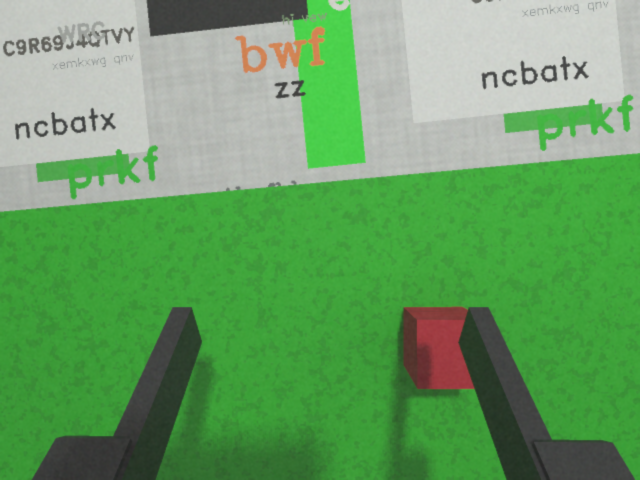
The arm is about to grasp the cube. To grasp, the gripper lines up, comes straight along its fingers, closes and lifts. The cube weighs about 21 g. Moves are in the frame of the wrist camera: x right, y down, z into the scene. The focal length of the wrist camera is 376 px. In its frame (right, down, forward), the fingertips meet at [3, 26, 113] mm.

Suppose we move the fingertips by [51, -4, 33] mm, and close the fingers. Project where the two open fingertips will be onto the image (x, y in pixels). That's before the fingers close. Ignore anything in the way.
[355, 294] and [563, 294]

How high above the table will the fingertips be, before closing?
36 mm

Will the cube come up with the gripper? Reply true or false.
false

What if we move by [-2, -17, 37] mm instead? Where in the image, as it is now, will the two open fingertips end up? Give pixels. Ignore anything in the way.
[222, 260] and [422, 260]

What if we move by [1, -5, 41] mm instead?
[232, 289] and [428, 289]

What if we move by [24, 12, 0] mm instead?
[275, 364] and [542, 365]

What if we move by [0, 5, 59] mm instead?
[239, 306] and [413, 306]

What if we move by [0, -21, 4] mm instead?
[201, 255] and [457, 254]

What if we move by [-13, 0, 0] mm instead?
[155, 324] and [420, 324]
